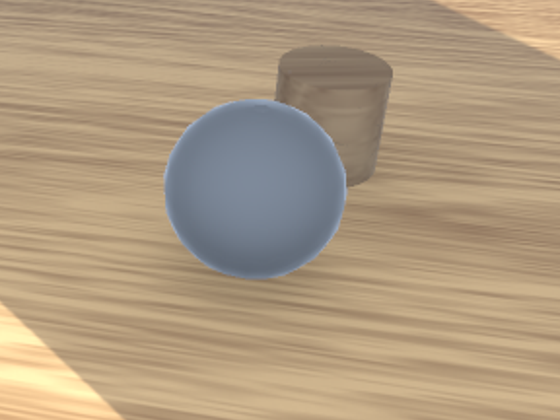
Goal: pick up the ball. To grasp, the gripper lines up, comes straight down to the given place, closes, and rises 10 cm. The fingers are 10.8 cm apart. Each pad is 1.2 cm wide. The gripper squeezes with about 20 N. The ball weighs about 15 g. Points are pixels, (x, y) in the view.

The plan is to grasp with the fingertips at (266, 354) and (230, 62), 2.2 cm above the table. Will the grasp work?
Yes.
